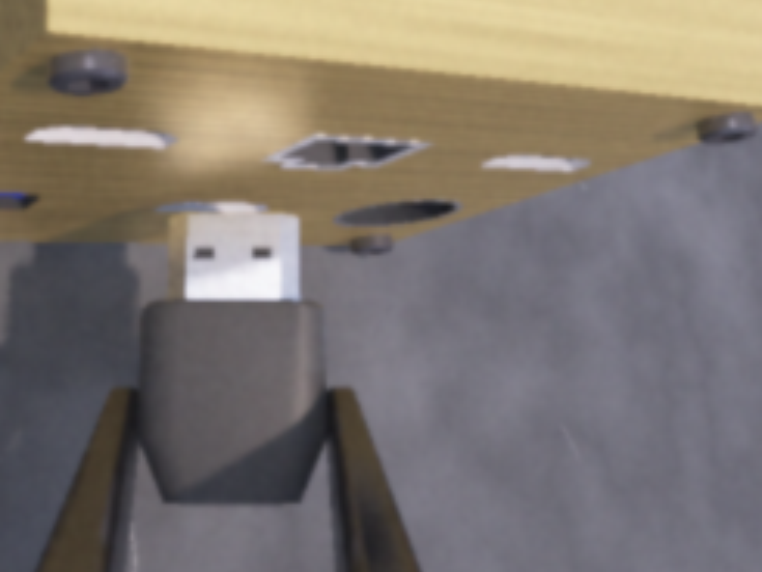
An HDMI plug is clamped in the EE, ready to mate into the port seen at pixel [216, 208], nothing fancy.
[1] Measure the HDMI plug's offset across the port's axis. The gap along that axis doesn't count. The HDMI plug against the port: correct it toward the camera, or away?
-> away
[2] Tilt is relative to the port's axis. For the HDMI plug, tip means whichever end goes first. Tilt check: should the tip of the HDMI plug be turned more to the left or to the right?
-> left
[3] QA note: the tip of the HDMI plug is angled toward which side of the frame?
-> Right
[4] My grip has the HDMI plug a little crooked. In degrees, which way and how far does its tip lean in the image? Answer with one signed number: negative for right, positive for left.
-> -5°
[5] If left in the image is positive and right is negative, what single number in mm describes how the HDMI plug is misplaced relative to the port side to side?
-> -1.9 mm
